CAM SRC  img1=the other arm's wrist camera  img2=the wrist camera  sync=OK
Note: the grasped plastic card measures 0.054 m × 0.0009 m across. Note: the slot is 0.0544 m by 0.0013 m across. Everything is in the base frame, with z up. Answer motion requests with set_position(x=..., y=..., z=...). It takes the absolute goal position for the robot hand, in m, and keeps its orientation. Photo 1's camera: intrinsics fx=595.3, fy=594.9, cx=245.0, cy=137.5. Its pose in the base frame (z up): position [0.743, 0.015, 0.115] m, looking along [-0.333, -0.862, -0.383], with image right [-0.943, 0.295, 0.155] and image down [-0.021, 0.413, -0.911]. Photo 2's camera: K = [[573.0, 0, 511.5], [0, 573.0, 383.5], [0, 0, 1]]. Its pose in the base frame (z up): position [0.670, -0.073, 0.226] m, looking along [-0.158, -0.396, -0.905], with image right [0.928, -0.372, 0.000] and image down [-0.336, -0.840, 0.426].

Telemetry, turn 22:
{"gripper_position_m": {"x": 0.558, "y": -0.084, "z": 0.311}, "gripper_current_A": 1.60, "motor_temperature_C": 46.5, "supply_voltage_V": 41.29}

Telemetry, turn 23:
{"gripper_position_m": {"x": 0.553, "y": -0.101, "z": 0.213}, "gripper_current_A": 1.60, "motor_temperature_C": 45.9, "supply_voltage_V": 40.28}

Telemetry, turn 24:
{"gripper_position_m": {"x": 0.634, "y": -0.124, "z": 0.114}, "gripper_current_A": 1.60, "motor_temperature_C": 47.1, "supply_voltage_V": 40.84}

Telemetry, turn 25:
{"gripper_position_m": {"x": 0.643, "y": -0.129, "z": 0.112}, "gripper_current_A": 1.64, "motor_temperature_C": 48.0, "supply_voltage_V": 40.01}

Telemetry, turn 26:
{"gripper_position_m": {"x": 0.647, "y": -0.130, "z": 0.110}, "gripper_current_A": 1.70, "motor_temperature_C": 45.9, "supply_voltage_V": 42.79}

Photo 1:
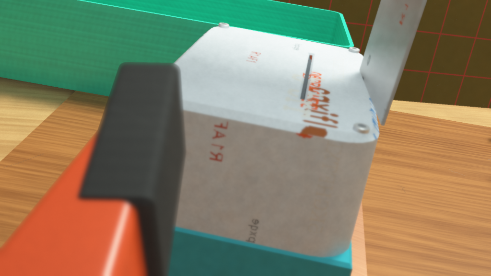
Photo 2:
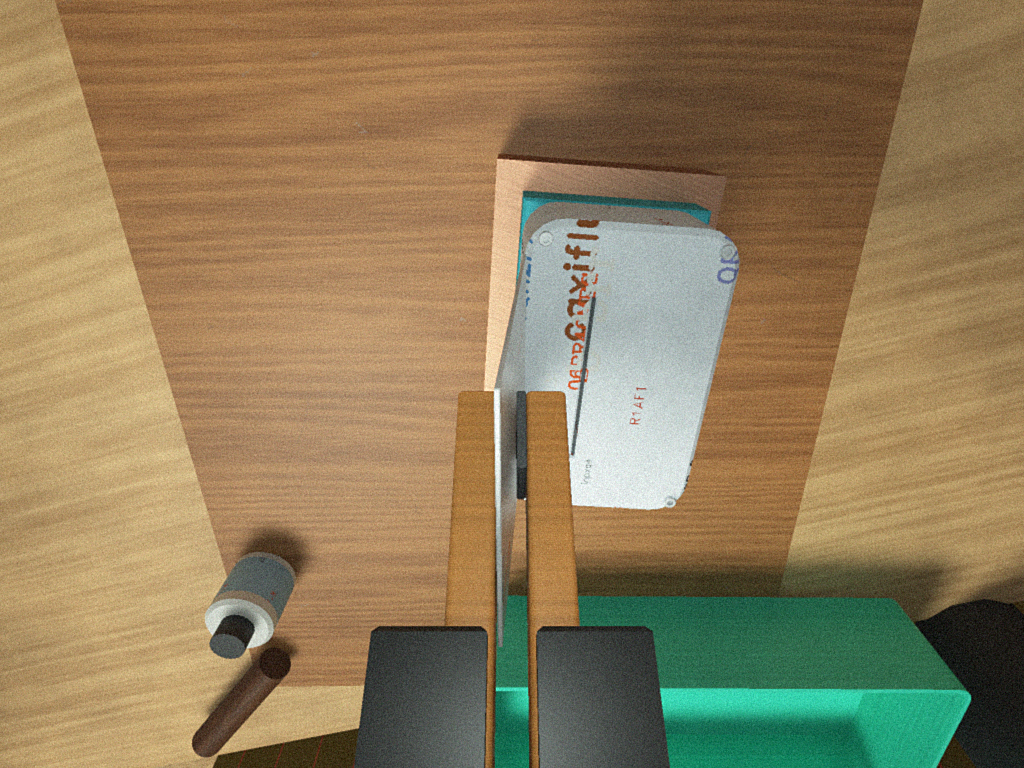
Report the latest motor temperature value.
45.9 C
